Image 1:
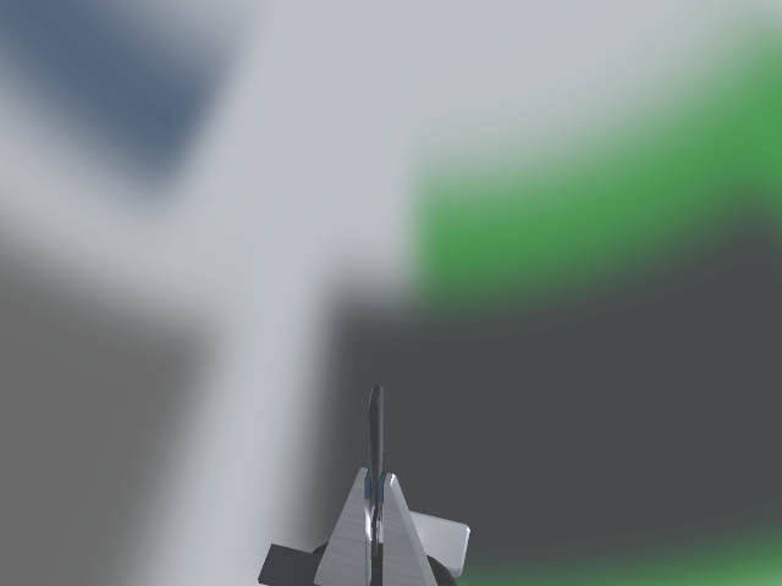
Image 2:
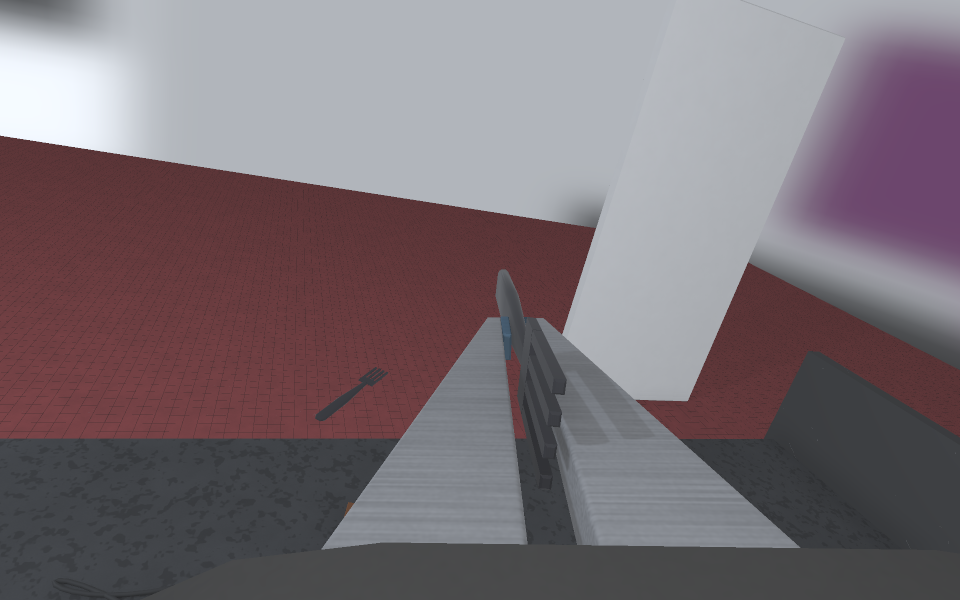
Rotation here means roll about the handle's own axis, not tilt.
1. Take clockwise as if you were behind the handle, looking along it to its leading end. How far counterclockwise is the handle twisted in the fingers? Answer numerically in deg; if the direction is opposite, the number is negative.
-5
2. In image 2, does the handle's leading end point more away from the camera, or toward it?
away
